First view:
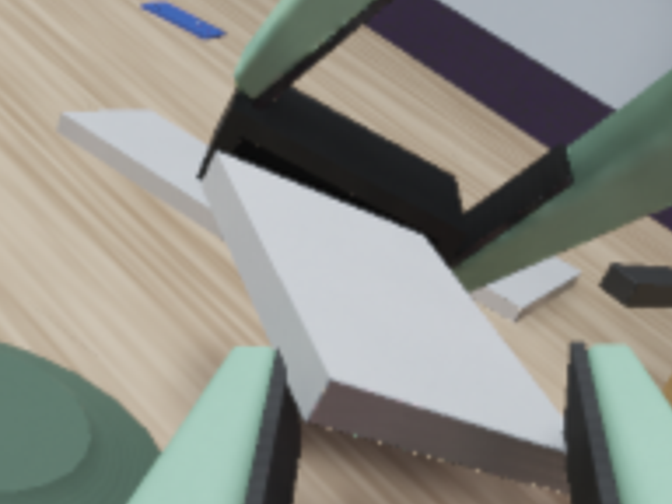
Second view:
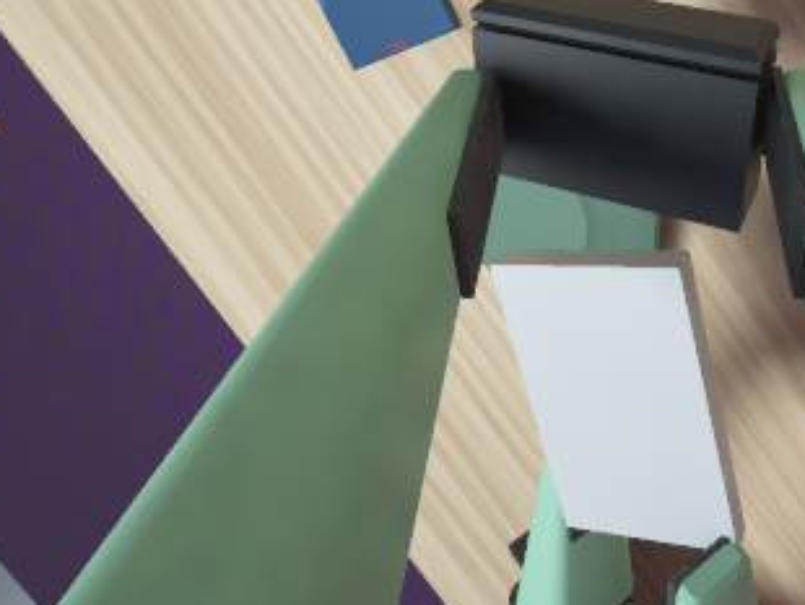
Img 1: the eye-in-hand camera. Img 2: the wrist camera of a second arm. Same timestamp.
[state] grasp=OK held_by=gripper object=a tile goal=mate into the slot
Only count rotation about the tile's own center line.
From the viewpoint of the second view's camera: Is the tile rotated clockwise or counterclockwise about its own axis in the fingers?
Counterclockwise

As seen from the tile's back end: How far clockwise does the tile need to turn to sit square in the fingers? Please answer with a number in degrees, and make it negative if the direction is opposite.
-31

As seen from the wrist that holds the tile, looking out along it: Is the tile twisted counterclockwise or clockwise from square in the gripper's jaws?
Clockwise

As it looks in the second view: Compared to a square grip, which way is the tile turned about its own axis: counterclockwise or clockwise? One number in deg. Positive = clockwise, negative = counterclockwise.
-31
